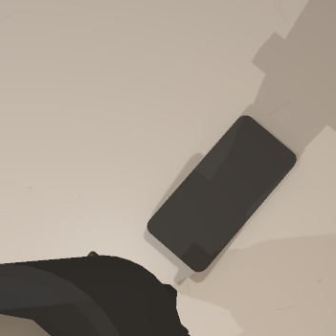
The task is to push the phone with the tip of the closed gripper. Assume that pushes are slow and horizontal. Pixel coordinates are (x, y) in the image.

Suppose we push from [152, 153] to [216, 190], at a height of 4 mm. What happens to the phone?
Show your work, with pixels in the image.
In the image, it goes mostly right.
The center of mass is at [222, 193].
The push's line passes through the center of mass.
Pushing right, through the center of mass, slides it with almost no turn.
Answer: It slides along with almost no turn.
